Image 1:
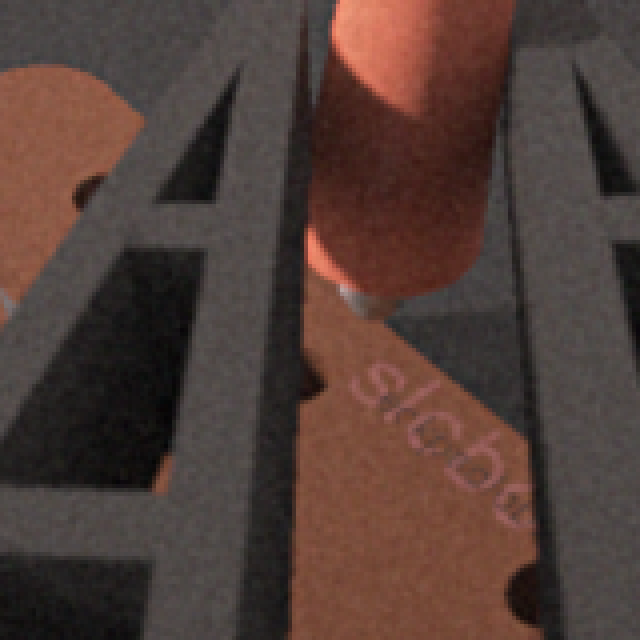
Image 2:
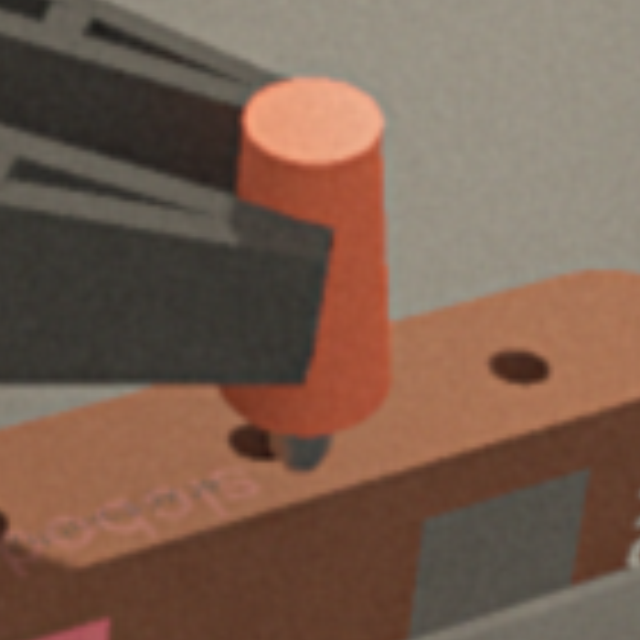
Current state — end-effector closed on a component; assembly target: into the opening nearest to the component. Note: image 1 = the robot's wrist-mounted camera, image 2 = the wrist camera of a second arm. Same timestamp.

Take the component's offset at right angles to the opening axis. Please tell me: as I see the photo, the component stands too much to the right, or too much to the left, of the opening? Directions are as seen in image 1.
Too much to the right
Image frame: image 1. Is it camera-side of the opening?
No.
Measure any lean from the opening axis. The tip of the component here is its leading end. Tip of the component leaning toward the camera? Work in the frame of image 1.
No
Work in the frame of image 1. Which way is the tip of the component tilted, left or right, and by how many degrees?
Left, 8 degrees
